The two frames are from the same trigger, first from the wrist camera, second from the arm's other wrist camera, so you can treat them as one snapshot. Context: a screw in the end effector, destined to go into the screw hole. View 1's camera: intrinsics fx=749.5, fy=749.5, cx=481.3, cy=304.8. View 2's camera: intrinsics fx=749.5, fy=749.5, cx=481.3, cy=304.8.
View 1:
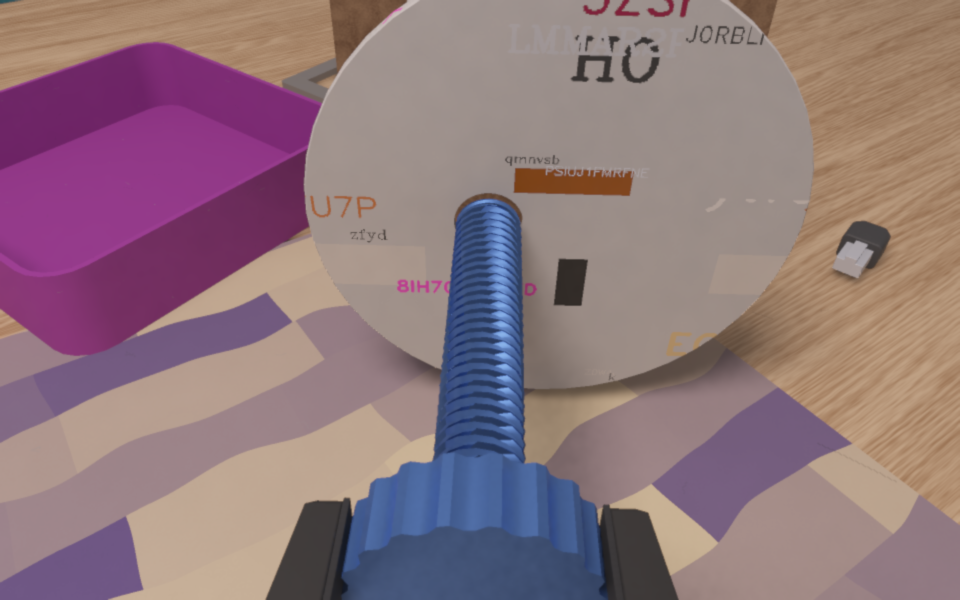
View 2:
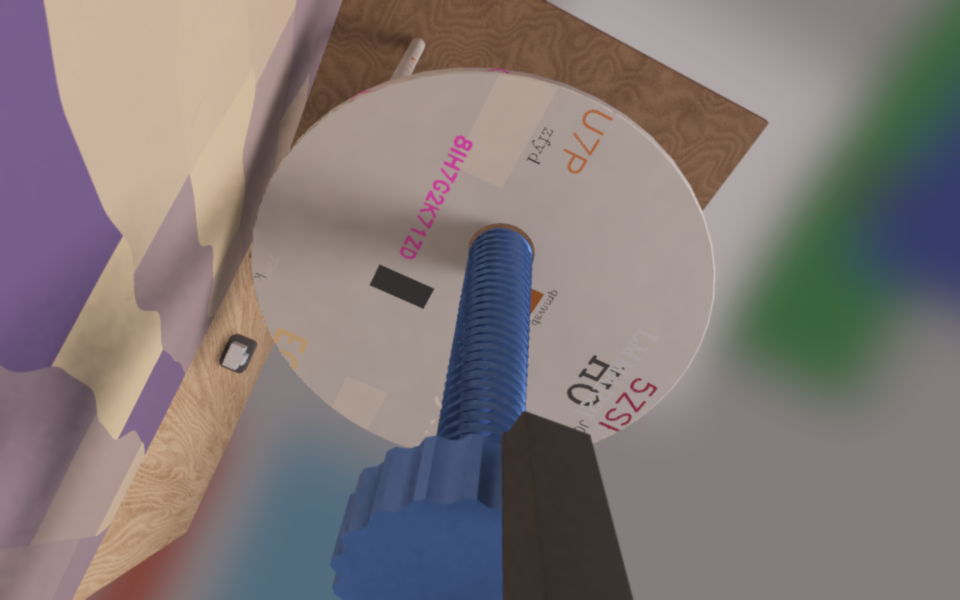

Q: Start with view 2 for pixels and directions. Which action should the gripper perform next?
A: It's lined up and straight, so guide it straight in.
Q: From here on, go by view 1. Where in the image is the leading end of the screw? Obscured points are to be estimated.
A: (488, 224)
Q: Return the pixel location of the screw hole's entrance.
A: (488, 222)
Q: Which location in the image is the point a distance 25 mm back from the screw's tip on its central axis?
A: (486, 276)
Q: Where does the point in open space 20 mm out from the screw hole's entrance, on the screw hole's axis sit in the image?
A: (487, 263)
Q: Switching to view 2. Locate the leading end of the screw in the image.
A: (500, 254)
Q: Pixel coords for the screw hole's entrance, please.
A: (501, 252)
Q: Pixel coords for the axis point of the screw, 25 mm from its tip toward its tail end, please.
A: (495, 299)
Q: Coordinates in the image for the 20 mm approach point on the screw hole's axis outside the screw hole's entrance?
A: (496, 288)
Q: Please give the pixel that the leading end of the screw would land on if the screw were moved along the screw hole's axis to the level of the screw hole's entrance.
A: (501, 252)
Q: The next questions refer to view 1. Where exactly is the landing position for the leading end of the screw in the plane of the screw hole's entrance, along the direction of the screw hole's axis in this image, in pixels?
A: (488, 222)
